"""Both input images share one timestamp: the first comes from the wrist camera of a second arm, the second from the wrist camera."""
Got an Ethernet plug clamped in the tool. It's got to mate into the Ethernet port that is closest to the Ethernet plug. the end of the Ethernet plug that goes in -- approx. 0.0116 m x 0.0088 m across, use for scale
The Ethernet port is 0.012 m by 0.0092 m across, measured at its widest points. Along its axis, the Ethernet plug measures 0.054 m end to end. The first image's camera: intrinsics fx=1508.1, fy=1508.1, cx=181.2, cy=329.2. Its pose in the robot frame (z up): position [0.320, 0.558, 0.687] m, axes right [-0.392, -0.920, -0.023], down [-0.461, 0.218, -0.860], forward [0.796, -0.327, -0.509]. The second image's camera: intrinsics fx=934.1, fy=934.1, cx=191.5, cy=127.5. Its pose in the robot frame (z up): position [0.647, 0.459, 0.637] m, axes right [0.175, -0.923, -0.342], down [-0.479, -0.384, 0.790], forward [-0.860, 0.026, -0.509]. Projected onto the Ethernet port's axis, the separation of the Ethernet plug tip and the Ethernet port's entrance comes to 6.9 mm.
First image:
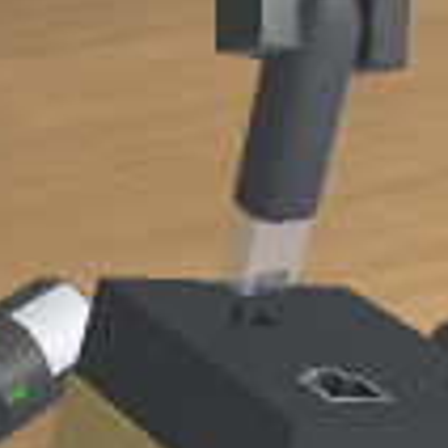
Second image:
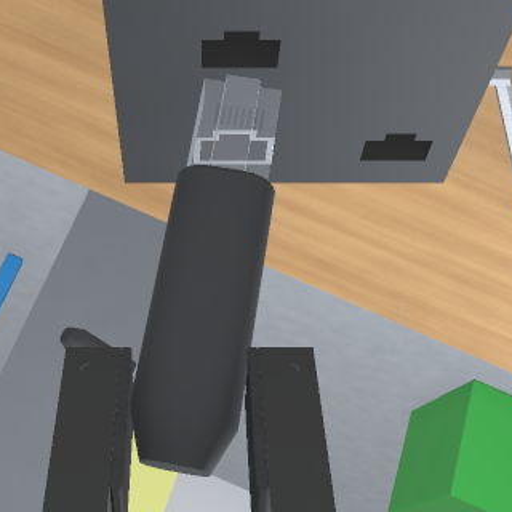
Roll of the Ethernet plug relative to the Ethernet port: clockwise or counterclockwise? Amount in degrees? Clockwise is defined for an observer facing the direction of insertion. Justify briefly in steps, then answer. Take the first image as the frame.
Across its leading end, its midline runs from (230, 287) to (283, 278)
Matched to the Ethernet port, that would run from (230, 287) to (283, 278)
So it's rolled about 0°
Answer: 0 degrees
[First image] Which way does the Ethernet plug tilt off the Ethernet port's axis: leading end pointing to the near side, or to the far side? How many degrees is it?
far side, 11 degrees
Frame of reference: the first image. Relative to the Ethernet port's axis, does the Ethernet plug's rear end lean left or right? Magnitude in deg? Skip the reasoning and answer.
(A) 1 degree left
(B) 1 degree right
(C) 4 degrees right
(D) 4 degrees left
D
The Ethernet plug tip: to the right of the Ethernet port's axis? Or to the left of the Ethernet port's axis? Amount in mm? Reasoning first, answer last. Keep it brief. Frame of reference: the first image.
Leading end at (257, 282), Ethernet port at (242, 316)
Gap along the axis ≈ 6.9 mm
Pushed straight in, it lands at (246, 318)
Its miss has a component of 3.9 px right
Scale that way ≈ 5.64 px/mm
Offset = 3.9 / 5.64 = 0.7 mm
Answer: right, 0.7 mm
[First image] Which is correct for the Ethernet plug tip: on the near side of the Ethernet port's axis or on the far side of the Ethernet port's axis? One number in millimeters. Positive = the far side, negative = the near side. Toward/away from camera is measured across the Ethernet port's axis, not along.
-0.5
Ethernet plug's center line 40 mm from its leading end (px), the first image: (305, 70)
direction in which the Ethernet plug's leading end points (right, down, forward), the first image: [-0.17, 0.85, 0.50]
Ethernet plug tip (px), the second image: (242, 93)
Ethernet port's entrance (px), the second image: (240, 54)
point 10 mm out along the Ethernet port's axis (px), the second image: (242, 107)
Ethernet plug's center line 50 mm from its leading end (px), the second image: (181, 432)
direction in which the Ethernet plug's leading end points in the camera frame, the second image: [0.18, -0.88, 0.44]
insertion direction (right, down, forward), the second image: [0.00, -0.84, 0.54]
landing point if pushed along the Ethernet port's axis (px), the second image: (241, 57)
